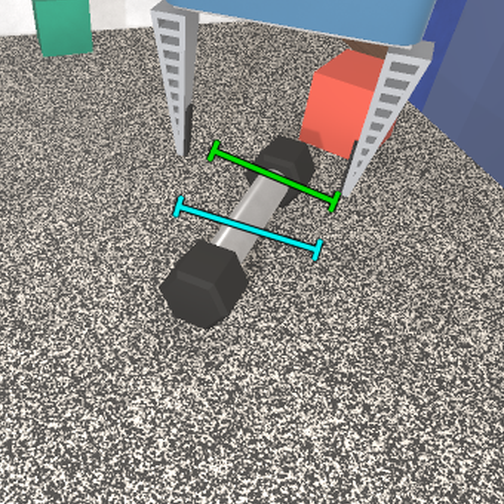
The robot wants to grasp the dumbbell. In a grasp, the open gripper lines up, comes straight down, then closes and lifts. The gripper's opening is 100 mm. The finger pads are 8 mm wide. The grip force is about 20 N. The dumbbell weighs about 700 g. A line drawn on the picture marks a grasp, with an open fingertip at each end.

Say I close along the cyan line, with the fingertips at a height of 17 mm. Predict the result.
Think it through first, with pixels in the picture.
Open fingertips: (178, 206) and (317, 250)
Way in: clear.
The fingers overlap it by 15 mm from their tips.
Width at the pads: 23 mm
Once gripped, the pads press on it head-on.
Weight: about 700 g
Center of mass: (246, 222), 2 mm horizontally from the middle of where it's gripped
The pads can hold that.
Answer: It's held firmly, and lifts cleanly.
